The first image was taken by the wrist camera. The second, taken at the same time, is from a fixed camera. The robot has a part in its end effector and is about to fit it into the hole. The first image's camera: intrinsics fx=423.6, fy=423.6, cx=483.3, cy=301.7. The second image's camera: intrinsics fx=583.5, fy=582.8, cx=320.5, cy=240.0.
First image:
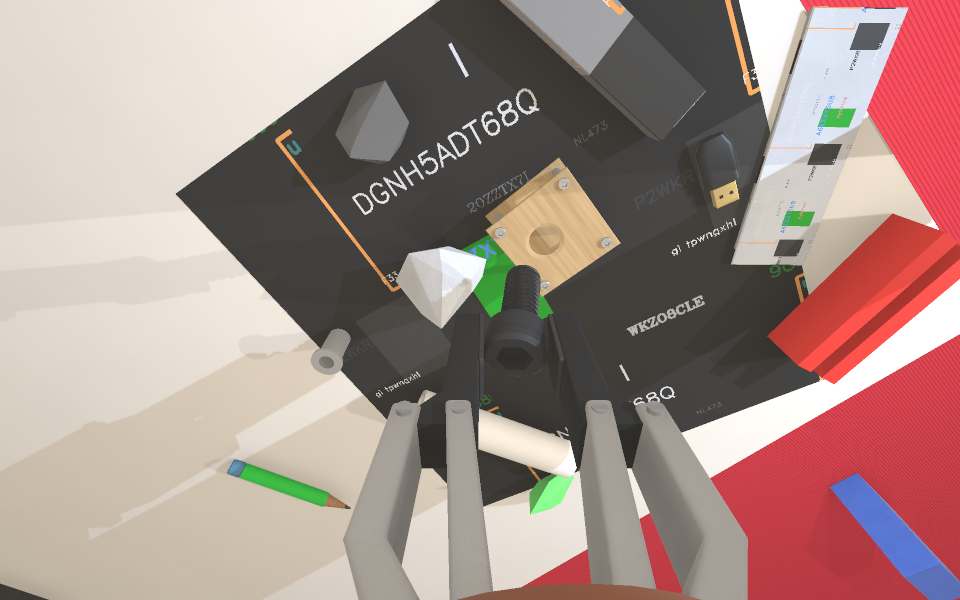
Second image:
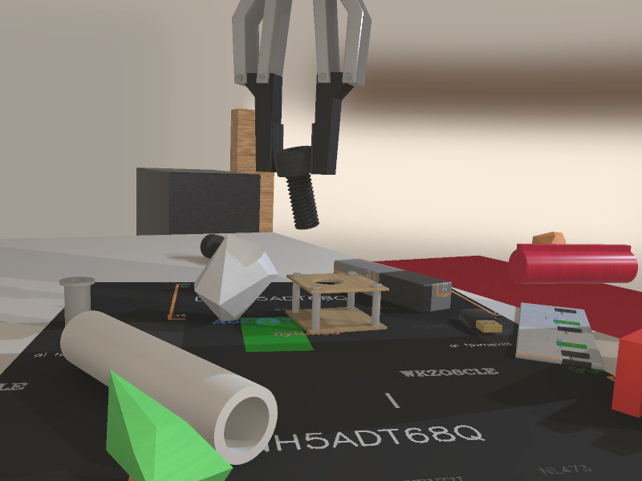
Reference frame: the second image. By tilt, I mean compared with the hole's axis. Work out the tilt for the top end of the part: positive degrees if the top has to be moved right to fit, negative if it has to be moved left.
+12°
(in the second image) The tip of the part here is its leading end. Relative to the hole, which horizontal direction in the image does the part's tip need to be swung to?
Left
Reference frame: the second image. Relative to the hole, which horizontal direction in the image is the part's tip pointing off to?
Right
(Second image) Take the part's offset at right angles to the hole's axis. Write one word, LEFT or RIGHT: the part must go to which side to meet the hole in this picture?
RIGHT
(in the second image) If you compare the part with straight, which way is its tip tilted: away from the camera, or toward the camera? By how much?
Away from the camera, 10 degrees
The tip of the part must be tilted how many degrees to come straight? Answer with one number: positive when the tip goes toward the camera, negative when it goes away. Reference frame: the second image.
+10°
